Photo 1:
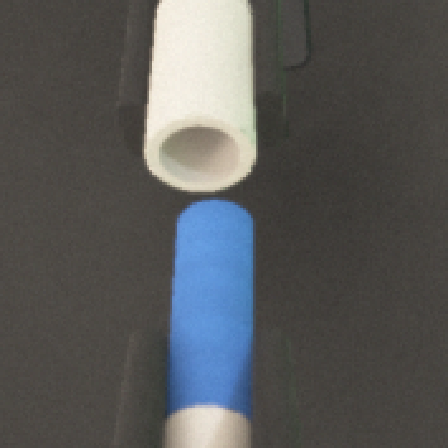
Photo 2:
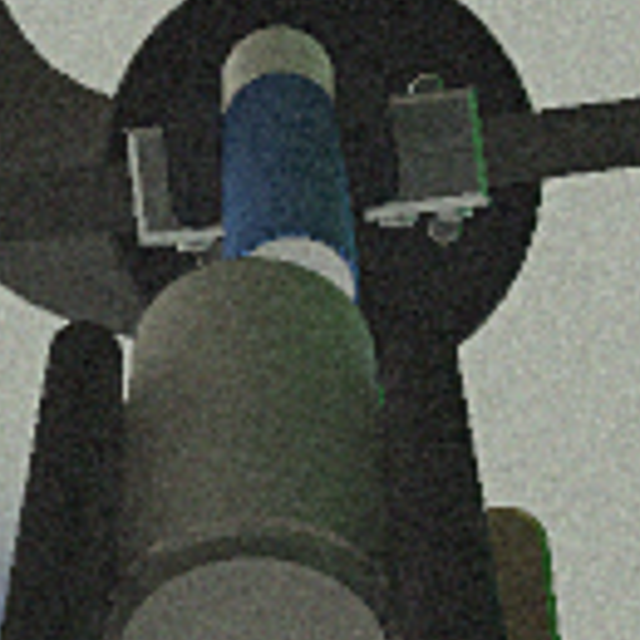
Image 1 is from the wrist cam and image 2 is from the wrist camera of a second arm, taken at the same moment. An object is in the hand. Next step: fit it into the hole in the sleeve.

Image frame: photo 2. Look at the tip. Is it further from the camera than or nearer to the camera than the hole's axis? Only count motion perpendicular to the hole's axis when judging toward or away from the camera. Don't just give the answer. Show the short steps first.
Photo 2: tip at (292, 292), hole at (253, 362)
Photo 1: tip at (215, 223), hole at (200, 155)
Let g be the gap along the axis, d the offset away from photo 2's camera, and s the offset to the right in photo 2
s ≈ 3.0 mm
In photo 2 it looks 5.4 mm out along the axis: 0.49 g - 0.87 d + 0.02 s = 5.4
In photo 1 it looks 9.3 mm out along the axis: 0.71 g - 0.7 d - 0.09 s = 9.3
Solving: g = 16.7 mm, d = 3.3 mm
Answer: further

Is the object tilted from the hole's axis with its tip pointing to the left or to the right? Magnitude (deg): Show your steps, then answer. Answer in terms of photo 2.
Tip at (292, 292)
30 mm back along its center line: (281, 135)
If it were straight, that would be at (287, 137)
The difference has a component of 5.2 px to the left
At about 11.1 px/mm, that's 5.2 / 11.1 = 0.5 mm
Its back end leans asin(0.5 / 30) = 1° that way, so its tip points to the right
Answer: 1° right

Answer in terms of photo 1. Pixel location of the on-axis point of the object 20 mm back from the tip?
(211, 343)

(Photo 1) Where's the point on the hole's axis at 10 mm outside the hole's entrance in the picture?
(198, 204)

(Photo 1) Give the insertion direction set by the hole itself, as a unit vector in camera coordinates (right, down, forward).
[0.01, -0.72, 0.70]

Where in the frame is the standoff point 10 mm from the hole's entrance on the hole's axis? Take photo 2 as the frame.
(253, 295)

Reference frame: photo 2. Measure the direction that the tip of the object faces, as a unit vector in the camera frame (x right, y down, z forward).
[0.02, 0.36, -0.93]

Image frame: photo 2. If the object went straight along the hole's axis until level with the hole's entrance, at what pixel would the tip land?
(296, 406)

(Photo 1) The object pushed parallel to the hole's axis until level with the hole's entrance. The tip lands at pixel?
(217, 137)
